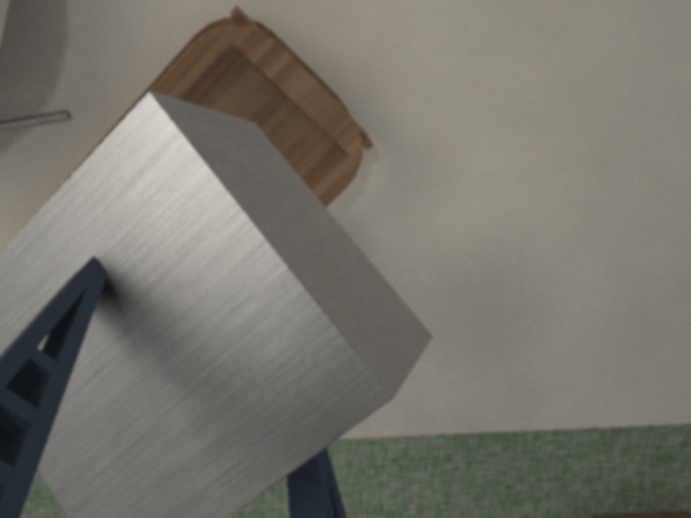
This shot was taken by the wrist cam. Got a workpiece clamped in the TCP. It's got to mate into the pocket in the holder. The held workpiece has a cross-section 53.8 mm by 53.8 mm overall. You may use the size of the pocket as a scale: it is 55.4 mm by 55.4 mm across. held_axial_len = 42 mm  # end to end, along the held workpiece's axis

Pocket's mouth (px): [235, 159]
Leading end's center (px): [242, 308]
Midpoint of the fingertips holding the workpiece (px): [203, 366]
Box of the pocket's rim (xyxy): [119, 41, 350, 260]
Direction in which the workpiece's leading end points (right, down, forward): [0.39, -0.02, 0.92]
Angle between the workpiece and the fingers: 32.5°
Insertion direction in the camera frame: [-0.01, -0.41, 0.91]
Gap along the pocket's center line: 96.1 mm
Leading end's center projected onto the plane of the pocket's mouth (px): [238, 155]
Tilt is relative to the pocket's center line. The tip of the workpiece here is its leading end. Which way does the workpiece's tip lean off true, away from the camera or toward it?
Away
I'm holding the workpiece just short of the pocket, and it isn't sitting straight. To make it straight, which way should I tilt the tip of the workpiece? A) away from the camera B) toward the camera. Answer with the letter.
B
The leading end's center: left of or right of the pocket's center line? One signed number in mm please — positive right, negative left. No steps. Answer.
1.1
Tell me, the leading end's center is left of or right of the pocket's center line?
Right
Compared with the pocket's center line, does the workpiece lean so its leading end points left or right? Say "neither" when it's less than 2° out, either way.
Right
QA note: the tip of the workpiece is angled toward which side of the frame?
Right
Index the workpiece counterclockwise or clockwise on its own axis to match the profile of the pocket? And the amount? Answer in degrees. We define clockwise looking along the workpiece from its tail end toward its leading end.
Counterclockwise, 1.4°
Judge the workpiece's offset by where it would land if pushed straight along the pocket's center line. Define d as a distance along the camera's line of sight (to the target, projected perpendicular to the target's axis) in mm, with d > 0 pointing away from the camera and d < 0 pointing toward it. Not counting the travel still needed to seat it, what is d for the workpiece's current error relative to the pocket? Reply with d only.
-1.1
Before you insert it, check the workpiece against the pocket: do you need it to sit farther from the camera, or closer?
Farther
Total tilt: 32.6°
